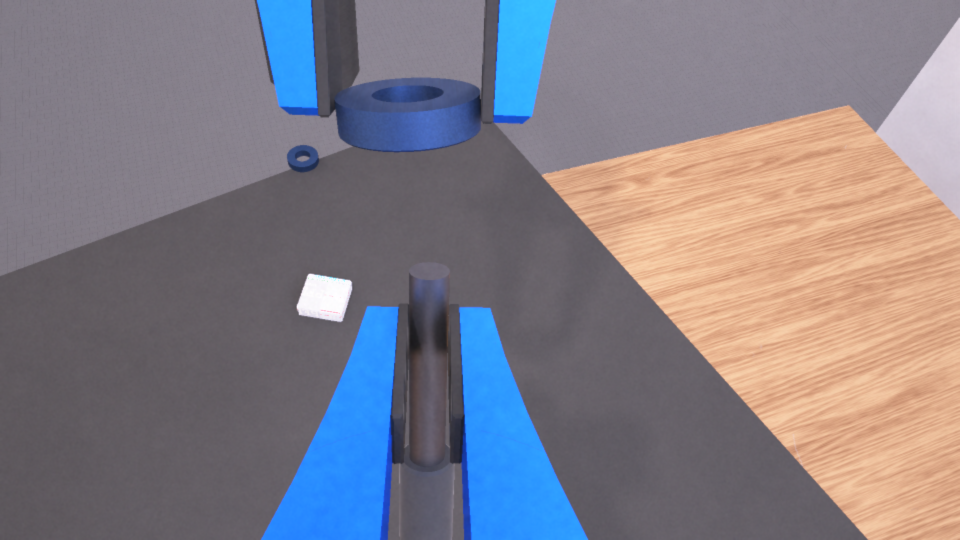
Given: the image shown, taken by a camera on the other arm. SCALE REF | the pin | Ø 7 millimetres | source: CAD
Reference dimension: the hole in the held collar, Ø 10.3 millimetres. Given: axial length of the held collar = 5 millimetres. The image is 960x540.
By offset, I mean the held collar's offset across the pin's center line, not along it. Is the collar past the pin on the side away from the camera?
No
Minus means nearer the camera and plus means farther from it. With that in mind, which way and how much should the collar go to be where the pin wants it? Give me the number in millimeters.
+7 mm
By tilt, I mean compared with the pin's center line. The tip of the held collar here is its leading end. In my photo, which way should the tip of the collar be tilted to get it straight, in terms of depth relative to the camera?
Toward the camera
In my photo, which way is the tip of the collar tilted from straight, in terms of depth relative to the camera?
Away from the camera
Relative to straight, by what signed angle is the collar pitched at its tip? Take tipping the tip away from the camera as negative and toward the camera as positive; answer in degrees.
-2°
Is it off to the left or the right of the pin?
left
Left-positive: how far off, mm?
3 mm
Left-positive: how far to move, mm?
-3 mm
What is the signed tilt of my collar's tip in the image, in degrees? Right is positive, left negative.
4°
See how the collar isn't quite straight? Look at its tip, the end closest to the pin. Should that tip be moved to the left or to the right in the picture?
Left
